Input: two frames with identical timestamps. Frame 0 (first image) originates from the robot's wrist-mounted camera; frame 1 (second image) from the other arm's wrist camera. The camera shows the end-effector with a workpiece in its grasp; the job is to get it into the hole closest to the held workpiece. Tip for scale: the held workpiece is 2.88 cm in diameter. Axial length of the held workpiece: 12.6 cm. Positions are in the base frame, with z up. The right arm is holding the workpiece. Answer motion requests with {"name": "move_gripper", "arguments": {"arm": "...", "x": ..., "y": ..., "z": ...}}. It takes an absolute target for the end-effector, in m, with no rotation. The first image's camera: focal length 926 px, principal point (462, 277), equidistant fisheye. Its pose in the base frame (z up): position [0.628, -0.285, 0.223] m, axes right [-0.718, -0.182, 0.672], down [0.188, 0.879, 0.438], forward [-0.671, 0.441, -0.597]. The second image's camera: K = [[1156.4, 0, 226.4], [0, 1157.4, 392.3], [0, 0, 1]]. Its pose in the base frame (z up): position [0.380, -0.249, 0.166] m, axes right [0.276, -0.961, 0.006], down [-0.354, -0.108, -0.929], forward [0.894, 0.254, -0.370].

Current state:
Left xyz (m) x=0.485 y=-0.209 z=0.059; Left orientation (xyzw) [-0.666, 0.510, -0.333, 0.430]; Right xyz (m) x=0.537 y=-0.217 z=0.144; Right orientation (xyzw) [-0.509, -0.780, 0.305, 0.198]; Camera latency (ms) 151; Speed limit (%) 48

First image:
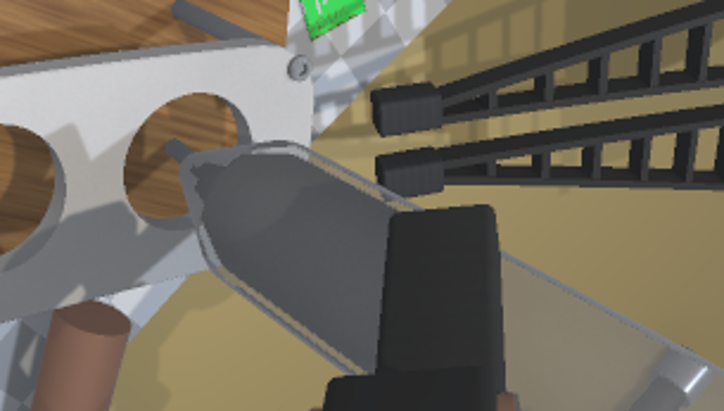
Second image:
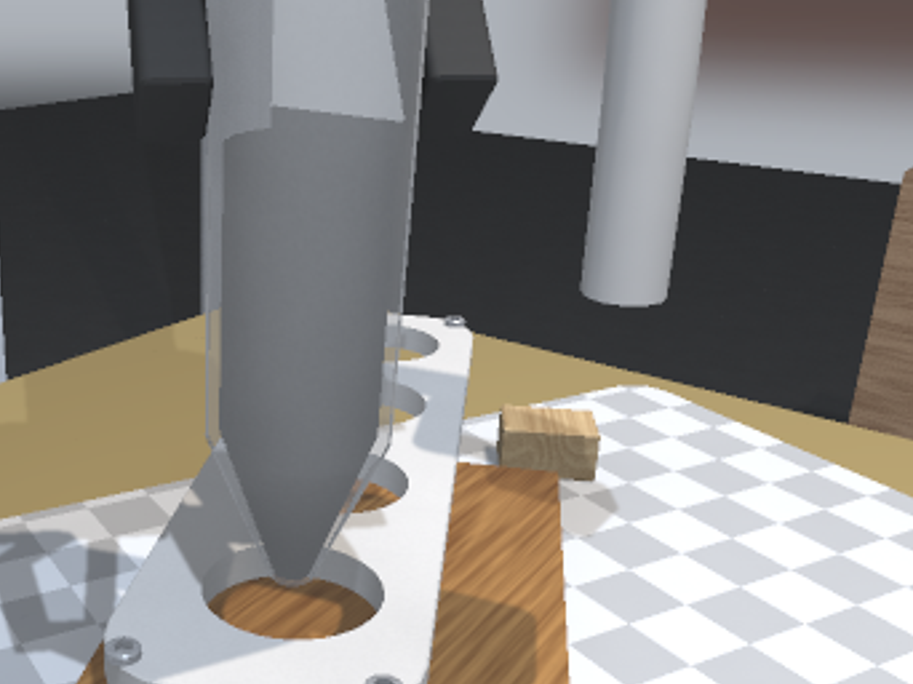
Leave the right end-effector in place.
{"name": "move_gripper", "arguments": {"arm": "right", "x": 0.537, "y": -0.217, "z": 0.144}}
